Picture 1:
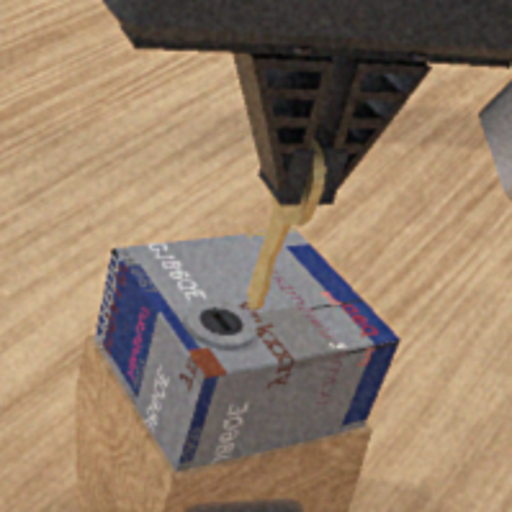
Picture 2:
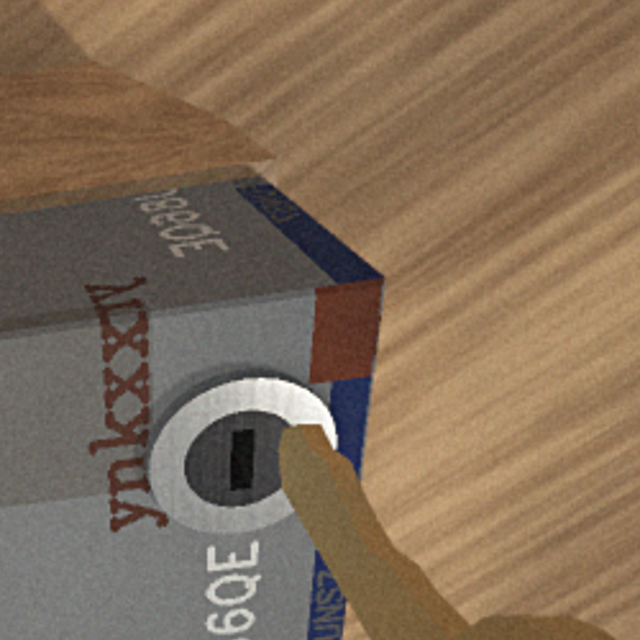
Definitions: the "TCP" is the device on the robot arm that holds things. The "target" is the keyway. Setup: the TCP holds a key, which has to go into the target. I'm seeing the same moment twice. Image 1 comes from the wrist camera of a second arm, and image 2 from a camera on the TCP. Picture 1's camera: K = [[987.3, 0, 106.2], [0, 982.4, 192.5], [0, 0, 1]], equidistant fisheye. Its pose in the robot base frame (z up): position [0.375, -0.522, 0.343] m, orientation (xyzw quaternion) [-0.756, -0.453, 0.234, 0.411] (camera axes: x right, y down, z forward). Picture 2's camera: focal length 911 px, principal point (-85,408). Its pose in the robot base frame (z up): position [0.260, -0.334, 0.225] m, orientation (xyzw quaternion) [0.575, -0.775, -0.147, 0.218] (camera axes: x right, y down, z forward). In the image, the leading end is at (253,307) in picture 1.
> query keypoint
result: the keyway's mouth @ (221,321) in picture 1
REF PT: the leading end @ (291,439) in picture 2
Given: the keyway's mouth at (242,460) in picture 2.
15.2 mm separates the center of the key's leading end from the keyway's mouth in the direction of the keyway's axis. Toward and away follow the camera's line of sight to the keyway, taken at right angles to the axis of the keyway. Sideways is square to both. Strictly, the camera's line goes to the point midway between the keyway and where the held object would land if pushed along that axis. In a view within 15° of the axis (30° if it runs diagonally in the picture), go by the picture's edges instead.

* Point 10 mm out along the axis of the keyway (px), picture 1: (228,296)
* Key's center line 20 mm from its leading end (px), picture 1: (270,253)
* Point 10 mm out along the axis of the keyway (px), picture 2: (270,508)
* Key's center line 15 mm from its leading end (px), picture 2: (350,529)
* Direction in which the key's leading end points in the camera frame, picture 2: [0.00, -0.51, 0.86]
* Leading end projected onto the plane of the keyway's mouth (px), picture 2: (243,370)
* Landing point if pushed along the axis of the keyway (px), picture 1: (241,346)
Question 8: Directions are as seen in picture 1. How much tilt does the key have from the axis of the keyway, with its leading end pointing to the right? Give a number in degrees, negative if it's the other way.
-1
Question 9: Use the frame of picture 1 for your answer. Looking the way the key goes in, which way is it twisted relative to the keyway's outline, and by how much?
Clockwise, 8°
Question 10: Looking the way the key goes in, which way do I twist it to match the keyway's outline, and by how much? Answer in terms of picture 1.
Counterclockwise, 8°
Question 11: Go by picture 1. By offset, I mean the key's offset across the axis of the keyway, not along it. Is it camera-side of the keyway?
Yes.
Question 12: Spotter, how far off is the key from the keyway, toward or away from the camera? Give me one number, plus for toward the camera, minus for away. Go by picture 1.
+9.8 mm
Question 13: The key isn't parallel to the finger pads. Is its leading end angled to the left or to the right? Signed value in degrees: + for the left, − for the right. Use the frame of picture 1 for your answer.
+3
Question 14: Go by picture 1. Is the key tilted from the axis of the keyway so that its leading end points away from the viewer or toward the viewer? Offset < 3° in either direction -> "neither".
neither
